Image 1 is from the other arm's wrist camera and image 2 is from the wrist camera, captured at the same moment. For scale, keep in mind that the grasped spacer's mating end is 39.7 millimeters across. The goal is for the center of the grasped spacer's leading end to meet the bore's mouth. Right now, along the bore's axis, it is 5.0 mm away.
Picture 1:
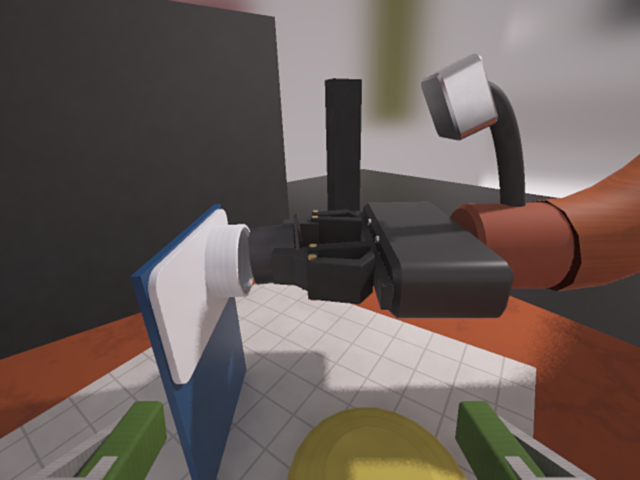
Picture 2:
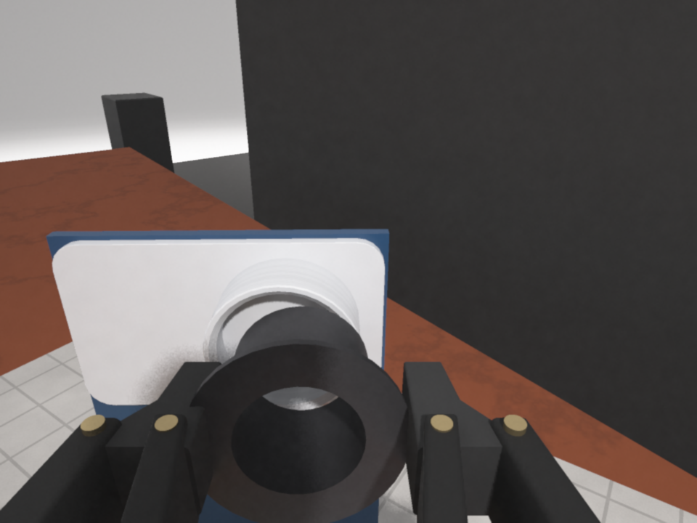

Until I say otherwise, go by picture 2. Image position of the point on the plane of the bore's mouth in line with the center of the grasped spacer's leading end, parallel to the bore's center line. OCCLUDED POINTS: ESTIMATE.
[302, 356]
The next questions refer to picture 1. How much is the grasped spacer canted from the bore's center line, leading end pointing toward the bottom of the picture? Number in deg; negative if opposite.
+4.4
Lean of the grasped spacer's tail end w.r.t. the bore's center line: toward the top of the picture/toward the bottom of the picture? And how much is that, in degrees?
Up, 4.4 degrees
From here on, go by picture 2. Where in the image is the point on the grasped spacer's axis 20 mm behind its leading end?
[300, 409]
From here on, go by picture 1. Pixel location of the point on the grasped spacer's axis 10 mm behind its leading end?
[269, 254]
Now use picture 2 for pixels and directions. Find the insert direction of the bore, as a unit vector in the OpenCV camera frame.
[-0.02, -0.42, 0.91]
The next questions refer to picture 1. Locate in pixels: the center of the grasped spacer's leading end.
[255, 256]
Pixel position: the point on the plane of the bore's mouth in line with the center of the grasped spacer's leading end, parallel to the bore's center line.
[248, 256]
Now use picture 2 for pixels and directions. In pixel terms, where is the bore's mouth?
[282, 356]
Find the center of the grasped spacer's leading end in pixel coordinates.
[301, 366]
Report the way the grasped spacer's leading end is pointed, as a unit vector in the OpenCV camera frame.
[-0.07, -0.36, 0.93]
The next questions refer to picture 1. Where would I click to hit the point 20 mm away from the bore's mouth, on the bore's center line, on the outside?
[275, 259]
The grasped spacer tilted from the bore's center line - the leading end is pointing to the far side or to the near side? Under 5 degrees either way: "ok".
ok
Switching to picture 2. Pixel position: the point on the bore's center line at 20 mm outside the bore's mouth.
[275, 400]
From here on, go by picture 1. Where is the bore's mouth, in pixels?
[246, 260]
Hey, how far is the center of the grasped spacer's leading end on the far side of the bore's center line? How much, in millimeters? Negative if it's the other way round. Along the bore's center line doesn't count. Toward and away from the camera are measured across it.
+5.6
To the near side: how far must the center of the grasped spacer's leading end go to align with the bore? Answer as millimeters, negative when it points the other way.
+5.6
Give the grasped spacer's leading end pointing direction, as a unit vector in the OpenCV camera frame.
[-0.99, 0.11, 0.01]
